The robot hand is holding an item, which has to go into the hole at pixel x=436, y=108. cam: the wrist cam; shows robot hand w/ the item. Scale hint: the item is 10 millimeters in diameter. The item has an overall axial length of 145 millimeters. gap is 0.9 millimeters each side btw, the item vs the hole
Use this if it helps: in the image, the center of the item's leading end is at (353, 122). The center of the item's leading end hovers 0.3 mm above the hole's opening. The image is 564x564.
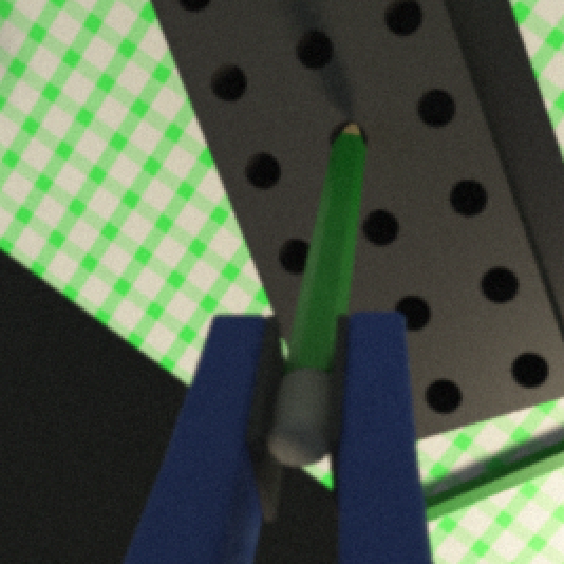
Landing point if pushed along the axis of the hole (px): (353, 122)
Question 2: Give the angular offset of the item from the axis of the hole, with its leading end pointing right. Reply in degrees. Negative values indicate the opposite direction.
-7.3
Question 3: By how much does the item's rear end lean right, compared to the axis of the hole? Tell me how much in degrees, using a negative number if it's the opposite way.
7.3
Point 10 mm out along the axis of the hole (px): (432, 109)
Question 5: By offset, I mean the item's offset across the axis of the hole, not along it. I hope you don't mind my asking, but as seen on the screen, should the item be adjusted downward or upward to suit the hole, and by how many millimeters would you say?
Upward, 4.7 mm
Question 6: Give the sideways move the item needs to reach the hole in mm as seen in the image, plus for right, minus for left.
+26.1 mm
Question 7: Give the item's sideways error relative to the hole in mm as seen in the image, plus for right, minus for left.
-26.1 mm
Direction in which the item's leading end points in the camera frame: [-0.02, -0.43, 0.90]
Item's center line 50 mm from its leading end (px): (342, 189)
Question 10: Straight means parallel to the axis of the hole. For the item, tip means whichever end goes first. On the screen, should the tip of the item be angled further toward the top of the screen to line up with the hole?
No
